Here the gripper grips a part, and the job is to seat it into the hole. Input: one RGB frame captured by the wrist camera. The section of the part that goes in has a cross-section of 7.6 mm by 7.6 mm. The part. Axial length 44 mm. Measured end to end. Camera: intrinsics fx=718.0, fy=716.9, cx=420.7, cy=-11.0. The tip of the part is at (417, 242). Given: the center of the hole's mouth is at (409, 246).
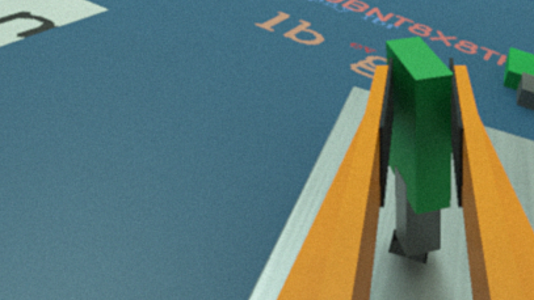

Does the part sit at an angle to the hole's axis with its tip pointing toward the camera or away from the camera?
Away
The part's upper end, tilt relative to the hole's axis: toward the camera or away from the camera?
Toward
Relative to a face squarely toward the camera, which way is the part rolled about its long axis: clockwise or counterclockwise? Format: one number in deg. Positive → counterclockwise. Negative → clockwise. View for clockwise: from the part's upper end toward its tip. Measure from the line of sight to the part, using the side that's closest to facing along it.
+19
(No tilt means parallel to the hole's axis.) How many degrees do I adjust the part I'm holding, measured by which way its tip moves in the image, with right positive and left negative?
-15°
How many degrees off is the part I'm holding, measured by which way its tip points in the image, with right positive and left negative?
15°
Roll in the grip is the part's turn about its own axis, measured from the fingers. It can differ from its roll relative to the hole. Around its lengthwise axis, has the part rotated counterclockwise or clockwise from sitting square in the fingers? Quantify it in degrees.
Counterclockwise, 19°
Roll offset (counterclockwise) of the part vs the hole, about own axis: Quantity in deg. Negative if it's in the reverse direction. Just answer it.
+25
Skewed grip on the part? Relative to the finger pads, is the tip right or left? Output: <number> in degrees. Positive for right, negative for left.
0
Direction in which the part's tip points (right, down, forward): [0.00, 0.95, 0.31]
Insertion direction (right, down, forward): [-0.27, 0.92, 0.29]
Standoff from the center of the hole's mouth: 0.0013 m
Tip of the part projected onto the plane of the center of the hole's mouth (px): (416, 247)
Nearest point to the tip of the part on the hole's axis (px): (411, 241)
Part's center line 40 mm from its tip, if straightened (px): (471, 79)
